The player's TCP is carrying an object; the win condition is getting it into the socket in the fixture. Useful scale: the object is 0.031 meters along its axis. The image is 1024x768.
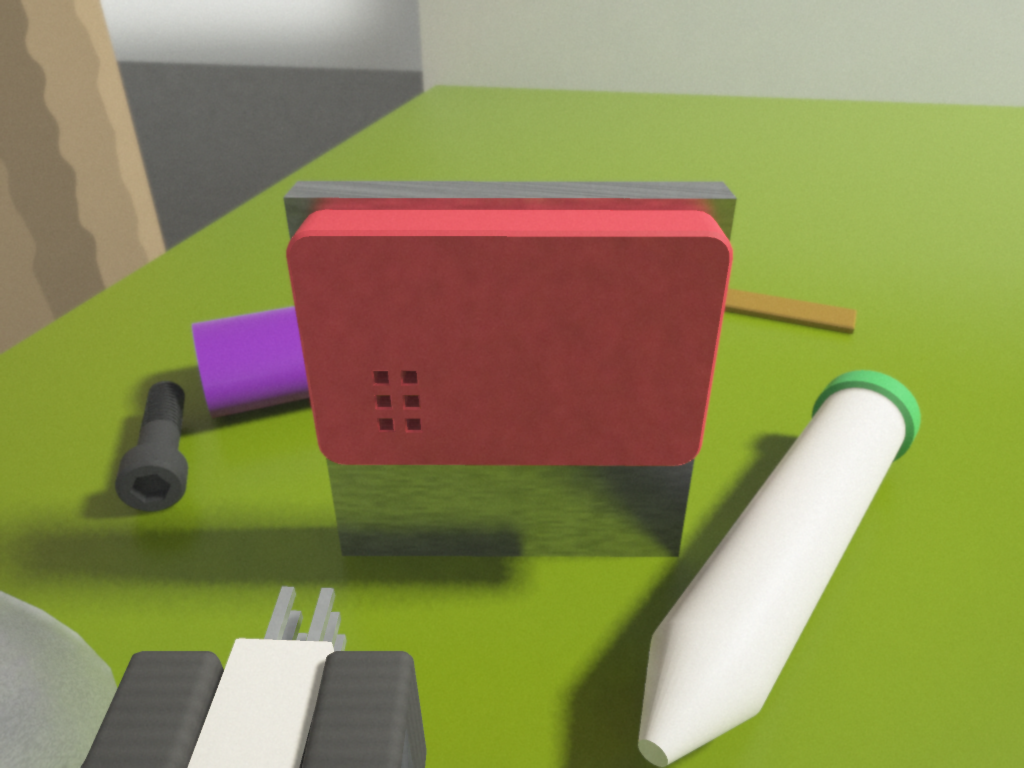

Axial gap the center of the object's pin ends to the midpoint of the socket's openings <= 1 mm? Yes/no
no

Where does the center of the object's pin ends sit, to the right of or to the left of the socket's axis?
left

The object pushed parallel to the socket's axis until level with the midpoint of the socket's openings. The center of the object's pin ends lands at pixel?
(372, 420)

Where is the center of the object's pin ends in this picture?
(315, 614)

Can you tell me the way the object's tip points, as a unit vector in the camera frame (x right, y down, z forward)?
[0.04, -0.62, 0.79]

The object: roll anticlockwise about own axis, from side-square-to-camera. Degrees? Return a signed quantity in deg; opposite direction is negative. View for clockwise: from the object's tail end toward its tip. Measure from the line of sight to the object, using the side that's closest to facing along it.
19

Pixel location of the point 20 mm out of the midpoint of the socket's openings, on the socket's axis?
(380, 471)

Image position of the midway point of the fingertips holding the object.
(290, 704)

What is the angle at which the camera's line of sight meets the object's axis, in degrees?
57°

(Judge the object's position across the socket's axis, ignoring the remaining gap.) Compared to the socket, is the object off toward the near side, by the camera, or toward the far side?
Toward the far side, 5.3 mm.

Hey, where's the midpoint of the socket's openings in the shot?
(397, 402)

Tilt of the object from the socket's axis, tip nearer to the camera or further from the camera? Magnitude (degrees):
nearer, 7°

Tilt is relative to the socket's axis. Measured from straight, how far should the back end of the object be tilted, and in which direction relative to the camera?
7°, toward the camera

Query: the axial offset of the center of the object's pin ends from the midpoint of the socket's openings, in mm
45.2 mm
